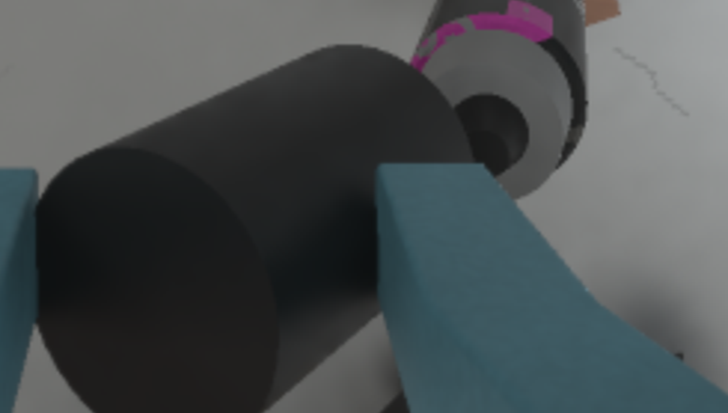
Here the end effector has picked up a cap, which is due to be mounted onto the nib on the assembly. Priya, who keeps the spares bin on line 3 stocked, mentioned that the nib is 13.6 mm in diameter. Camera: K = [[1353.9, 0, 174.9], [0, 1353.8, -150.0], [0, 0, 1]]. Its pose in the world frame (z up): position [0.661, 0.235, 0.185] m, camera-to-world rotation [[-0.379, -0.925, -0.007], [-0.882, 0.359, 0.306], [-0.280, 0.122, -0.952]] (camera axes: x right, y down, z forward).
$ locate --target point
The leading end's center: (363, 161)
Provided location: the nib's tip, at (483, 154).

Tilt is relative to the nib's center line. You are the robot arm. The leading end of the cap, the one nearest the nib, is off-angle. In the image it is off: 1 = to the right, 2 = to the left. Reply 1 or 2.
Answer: 1
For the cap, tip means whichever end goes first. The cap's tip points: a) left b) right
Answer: b
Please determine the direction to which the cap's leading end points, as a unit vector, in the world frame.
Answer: [-0.13, -0.27, -0.95]
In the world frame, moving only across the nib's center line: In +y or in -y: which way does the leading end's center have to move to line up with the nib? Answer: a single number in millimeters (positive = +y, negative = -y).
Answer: -8.2
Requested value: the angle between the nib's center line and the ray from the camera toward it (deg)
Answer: 20°
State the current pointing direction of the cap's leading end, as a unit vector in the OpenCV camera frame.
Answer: [0.56, -0.09, 0.82]
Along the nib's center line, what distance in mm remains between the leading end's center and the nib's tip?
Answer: 4.2 mm
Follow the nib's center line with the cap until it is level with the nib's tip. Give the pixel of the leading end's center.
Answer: (371, 143)
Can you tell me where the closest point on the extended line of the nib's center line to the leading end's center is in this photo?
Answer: (479, 173)
